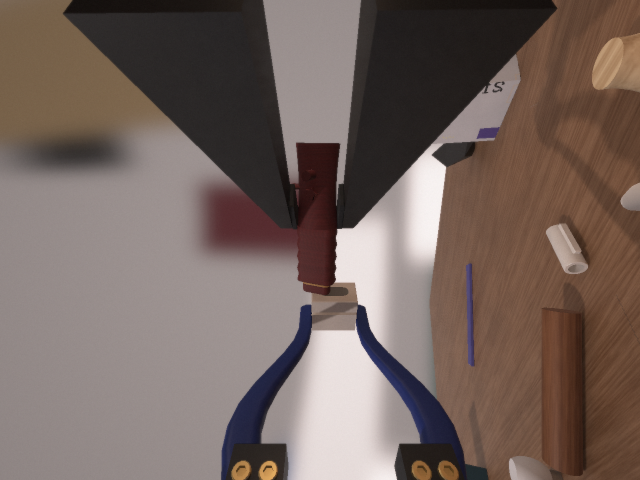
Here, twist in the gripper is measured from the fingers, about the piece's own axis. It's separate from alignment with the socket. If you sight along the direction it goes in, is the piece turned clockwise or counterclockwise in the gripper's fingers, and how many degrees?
Clockwise, 19 degrees
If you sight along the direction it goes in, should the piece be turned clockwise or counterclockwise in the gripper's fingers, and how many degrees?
Counterclockwise, 19 degrees
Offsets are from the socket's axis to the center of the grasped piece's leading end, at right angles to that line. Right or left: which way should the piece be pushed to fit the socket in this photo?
It should be pushed to the right.
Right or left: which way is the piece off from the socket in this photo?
It's off to the left.
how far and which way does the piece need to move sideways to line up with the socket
9.2 mm right
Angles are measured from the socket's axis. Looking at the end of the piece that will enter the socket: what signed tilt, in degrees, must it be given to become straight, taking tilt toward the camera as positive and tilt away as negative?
-15°
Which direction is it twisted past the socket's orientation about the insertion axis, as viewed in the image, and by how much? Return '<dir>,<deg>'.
clockwise,20
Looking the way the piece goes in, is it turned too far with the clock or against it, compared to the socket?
With it
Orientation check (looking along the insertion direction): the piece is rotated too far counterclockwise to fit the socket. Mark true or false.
False
